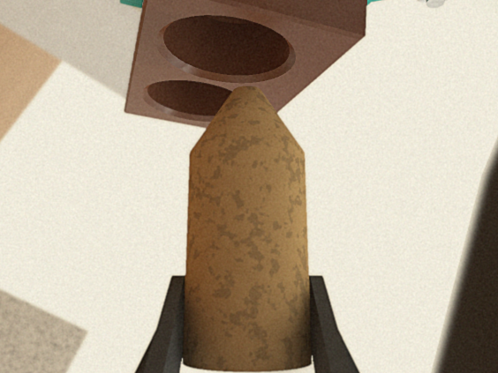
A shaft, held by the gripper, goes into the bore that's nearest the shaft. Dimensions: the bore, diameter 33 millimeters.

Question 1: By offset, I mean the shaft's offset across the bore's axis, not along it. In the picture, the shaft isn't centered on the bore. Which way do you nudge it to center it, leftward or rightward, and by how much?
Leftward, 7 mm
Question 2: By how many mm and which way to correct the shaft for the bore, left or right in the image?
7 mm left
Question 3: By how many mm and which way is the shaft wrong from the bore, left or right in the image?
7 mm right
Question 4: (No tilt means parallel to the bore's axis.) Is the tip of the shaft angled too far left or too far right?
Too far left
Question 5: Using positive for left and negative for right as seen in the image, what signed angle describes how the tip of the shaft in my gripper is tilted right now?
6°
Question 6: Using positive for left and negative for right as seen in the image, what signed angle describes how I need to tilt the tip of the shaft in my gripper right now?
-6°
